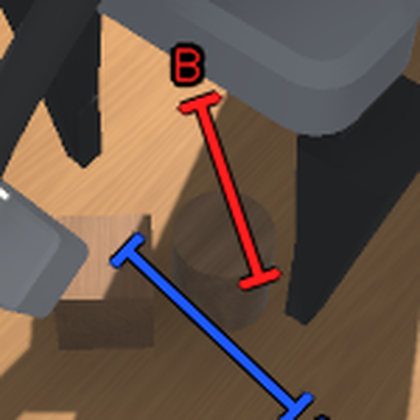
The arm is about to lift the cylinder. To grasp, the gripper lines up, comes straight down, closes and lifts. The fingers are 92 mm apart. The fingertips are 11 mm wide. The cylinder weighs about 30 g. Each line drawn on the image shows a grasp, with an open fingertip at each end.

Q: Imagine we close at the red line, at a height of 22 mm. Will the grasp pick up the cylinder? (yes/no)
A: no
